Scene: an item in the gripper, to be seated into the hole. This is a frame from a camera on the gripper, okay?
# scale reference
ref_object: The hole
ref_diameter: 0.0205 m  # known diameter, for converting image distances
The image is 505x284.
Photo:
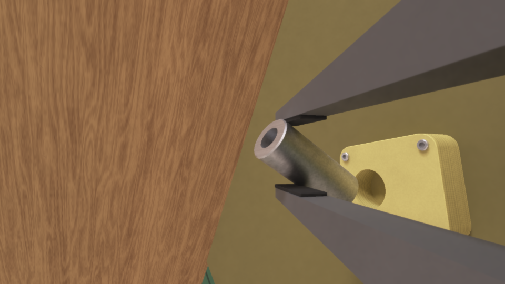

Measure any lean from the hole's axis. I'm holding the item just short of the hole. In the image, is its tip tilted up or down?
Down
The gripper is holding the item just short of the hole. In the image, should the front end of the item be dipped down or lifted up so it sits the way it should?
up
